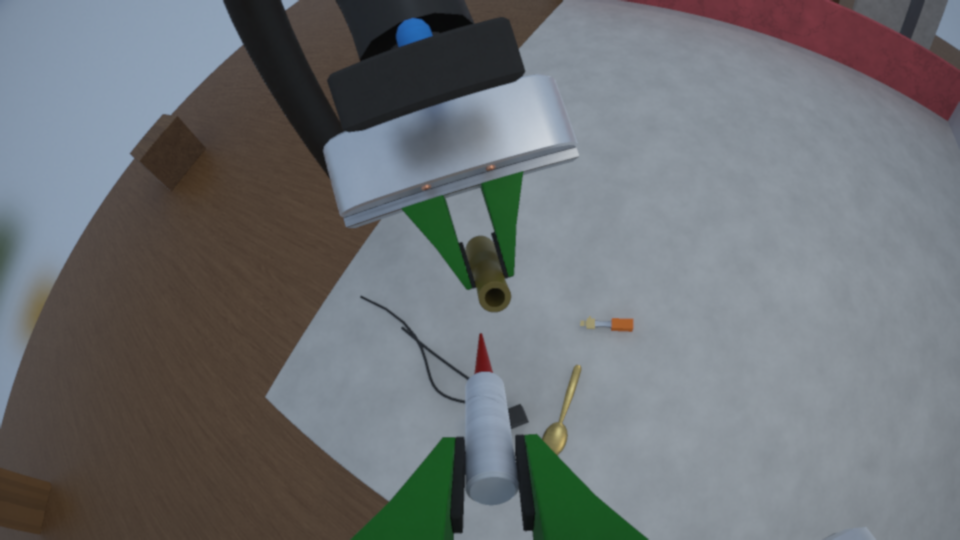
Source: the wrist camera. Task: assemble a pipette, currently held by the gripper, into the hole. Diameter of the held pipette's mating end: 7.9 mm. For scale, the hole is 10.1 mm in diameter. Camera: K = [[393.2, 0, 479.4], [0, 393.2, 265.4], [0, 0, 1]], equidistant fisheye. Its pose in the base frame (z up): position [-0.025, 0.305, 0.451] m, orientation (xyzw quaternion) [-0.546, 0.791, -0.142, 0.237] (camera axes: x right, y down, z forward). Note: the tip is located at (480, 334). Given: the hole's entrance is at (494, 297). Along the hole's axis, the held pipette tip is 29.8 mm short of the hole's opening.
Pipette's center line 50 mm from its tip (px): (486, 405)
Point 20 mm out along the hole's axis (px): (499, 313)
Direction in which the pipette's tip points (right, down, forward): [-0.03, -0.28, 0.96]
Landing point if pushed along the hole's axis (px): (476, 308)
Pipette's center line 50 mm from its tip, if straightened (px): (492, 403)

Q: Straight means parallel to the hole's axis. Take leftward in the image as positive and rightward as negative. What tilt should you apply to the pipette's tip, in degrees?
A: 2°

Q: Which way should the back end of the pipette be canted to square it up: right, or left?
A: It should be canted right.

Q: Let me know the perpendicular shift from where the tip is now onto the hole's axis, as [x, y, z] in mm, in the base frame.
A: [1.3, -10.4, 1.5]

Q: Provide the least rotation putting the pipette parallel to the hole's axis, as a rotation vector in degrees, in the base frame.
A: [2, 0, 2]

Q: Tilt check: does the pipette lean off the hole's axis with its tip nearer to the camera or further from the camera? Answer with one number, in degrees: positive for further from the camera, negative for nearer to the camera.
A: 0

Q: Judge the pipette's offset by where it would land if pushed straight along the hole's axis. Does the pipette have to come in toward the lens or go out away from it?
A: in

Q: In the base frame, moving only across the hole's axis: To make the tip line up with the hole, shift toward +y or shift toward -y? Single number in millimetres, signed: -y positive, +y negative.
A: 10.4
